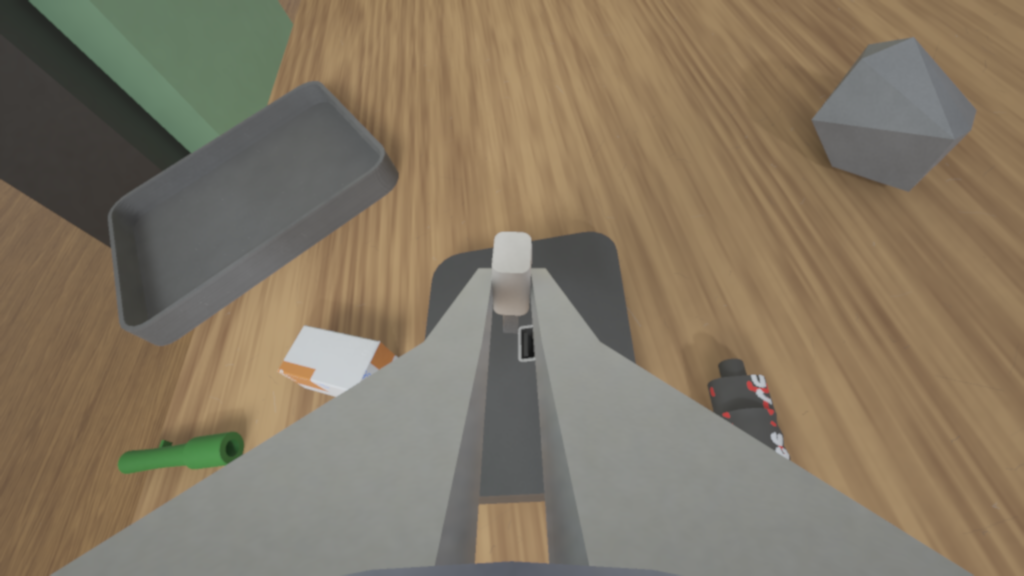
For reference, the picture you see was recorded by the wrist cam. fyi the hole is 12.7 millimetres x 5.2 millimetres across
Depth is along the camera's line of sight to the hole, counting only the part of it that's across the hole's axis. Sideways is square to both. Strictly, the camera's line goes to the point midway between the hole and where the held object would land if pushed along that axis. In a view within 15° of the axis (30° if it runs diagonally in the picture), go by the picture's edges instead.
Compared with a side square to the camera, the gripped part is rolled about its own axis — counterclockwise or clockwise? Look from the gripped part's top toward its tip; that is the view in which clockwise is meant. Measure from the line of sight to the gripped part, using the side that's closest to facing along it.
clockwise
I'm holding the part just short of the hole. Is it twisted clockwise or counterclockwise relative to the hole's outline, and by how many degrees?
Clockwise, 3 degrees.
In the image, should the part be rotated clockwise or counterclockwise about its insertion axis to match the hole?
counterclockwise
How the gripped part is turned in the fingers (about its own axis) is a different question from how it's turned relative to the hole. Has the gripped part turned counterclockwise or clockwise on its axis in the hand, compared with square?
clockwise
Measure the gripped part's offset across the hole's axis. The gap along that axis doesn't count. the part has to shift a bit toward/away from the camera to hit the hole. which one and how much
away, 6.1 mm
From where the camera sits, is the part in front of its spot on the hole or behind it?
in front
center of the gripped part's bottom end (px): [512, 316]
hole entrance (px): [527, 343]
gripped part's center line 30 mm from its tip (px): [512, 256]
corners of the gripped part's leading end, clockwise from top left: [506, 299], [520, 300], [518, 333], [503, 333]
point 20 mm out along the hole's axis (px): [513, 316]
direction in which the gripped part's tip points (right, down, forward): [0.00, 0.56, 0.83]
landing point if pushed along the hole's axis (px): [533, 356]
